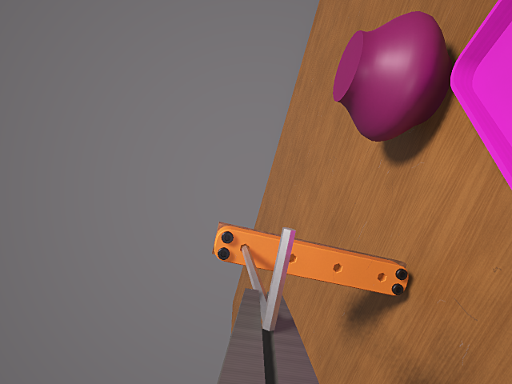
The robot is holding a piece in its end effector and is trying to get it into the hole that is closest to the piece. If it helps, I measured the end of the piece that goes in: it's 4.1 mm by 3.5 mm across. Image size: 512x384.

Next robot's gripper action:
It's lined up and straight, so guide it straight in.
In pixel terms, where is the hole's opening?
[244, 248]
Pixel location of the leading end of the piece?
[245, 248]
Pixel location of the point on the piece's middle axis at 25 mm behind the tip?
[250, 263]
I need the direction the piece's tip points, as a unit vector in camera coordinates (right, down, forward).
[-0.12, -0.10, 0.99]
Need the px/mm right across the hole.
1.9
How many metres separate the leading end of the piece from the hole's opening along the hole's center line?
Hard to tell from nearly end-on: probably 0.0000 to 0.0070 m. A side view would settle it.
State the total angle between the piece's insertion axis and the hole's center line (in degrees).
2
